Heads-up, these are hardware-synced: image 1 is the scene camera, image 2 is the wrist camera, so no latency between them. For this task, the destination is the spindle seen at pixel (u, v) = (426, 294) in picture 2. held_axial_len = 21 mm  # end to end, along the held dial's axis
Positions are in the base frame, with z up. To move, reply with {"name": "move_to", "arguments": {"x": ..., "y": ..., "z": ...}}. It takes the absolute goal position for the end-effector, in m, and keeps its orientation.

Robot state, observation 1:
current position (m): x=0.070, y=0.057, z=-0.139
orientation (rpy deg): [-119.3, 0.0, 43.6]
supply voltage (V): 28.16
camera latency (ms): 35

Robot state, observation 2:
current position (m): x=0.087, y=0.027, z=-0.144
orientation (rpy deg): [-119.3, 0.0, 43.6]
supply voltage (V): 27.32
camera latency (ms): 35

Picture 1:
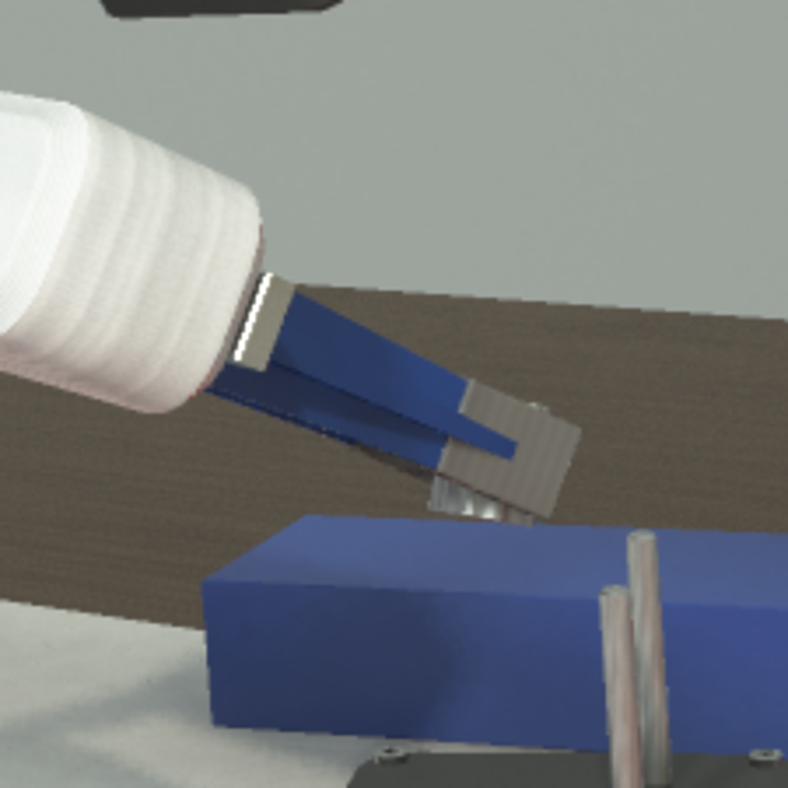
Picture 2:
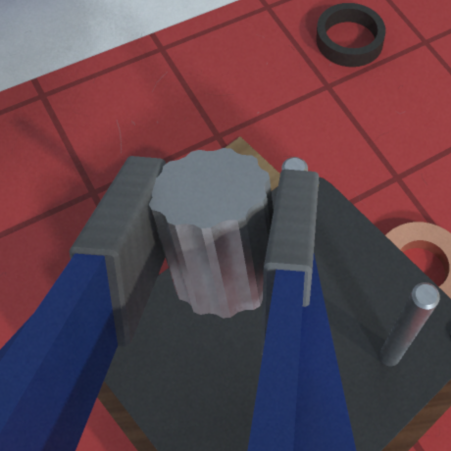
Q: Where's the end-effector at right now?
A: x=0.087, y=0.027, z=-0.144
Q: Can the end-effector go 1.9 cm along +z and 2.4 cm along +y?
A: {"name": "move_to", "arguments": {"x": 0.087, "y": 0.051, "z": -0.125}}
